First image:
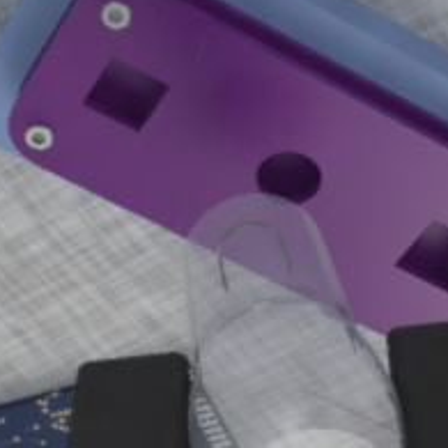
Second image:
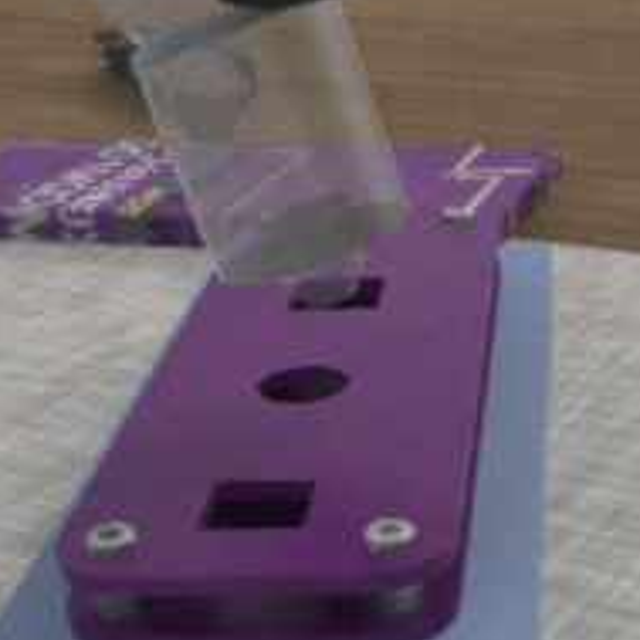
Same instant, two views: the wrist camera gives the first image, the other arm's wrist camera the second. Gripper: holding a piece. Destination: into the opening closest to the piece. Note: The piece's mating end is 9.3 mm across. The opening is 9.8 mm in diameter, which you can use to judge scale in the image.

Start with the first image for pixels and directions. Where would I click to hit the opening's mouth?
(288,178)
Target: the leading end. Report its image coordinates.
(247,238)
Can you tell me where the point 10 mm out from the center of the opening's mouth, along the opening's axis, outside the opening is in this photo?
(289,225)
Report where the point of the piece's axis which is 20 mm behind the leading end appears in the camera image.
(269,323)
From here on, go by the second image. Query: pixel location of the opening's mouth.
(303,384)
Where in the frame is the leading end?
(333,297)
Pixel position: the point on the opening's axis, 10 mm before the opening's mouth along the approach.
(293,291)
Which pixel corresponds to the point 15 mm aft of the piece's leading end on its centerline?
(279,149)
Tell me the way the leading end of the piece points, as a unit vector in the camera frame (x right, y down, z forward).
[0.32, 0.84, 0.44]
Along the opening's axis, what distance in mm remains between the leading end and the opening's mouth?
10.7 mm
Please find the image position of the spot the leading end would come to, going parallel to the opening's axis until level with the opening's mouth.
(343,398)
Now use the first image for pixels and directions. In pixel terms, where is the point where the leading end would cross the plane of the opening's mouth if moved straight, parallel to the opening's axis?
(249,188)
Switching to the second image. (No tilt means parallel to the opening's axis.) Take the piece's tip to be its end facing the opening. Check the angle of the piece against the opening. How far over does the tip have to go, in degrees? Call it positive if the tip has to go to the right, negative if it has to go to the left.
-15°
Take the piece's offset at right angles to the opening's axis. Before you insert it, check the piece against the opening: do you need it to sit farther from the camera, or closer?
Farther
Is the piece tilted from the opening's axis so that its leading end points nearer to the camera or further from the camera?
nearer
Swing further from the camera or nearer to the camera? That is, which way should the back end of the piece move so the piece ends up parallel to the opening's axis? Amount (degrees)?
nearer, 4 degrees
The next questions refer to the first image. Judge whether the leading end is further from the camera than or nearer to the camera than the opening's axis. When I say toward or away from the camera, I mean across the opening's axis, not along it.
further
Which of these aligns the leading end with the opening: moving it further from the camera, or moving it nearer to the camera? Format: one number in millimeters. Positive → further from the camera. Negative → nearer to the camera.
-2.0
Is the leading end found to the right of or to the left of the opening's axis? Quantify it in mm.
left, 5.8 mm
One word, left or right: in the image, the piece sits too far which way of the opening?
left
